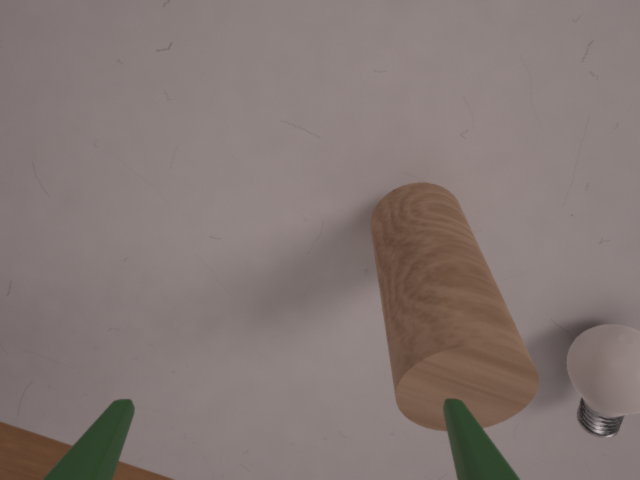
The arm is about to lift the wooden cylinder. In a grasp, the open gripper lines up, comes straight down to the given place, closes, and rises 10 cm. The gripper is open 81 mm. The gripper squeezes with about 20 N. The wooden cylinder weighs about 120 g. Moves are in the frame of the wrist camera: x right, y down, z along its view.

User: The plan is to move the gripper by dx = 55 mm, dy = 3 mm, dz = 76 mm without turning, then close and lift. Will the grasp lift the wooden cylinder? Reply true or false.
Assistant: true

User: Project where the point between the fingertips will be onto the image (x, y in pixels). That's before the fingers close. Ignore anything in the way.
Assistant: (428, 345)

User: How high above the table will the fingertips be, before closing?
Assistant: 75 mm

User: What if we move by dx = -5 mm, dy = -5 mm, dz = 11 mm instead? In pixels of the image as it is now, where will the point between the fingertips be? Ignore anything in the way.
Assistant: (272, 372)

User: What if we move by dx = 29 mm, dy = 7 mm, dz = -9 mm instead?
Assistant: (405, 443)
